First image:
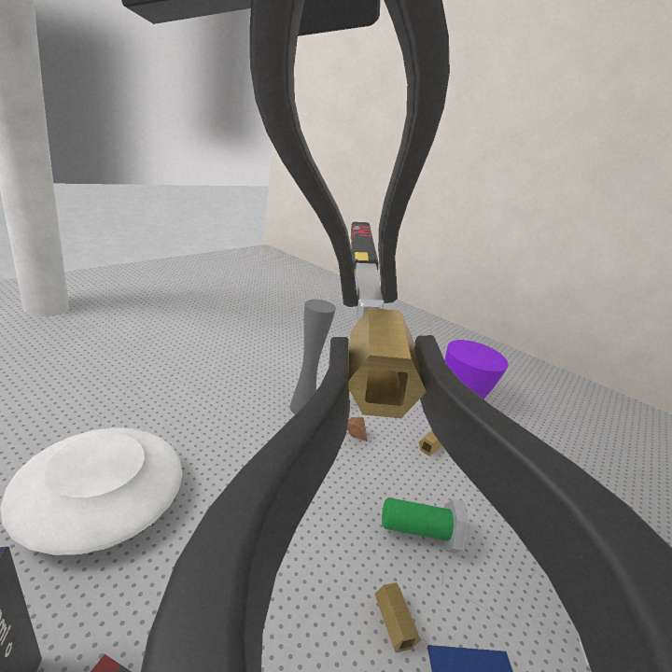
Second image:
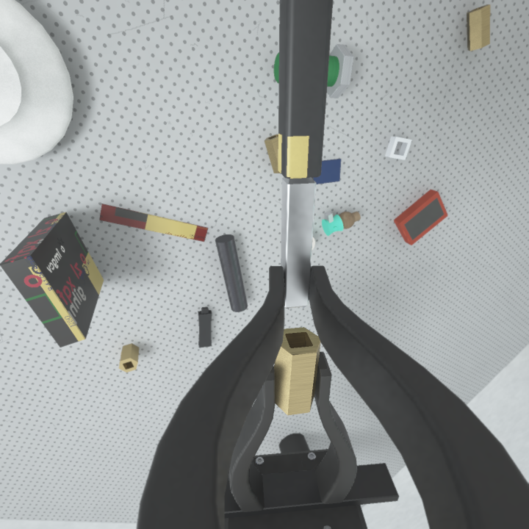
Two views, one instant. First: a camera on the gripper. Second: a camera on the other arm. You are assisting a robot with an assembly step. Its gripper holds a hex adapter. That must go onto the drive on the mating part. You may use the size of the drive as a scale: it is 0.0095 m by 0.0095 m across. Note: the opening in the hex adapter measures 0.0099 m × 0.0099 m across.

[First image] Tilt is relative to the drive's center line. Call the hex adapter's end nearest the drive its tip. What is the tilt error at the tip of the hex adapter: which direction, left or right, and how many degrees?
Right, 1.9°

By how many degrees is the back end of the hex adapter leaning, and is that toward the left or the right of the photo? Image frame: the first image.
1.9°, toward the left.

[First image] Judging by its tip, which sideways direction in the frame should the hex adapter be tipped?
Left

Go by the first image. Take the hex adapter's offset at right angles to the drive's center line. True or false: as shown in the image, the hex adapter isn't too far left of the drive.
True

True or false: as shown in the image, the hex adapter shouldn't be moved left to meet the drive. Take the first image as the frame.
False

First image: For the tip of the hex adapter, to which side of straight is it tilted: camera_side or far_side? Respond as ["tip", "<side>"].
["tip", "far_side"]

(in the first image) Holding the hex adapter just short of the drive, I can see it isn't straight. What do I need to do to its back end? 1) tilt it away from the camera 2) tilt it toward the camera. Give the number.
1

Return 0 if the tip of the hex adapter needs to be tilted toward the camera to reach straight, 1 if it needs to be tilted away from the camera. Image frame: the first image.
0
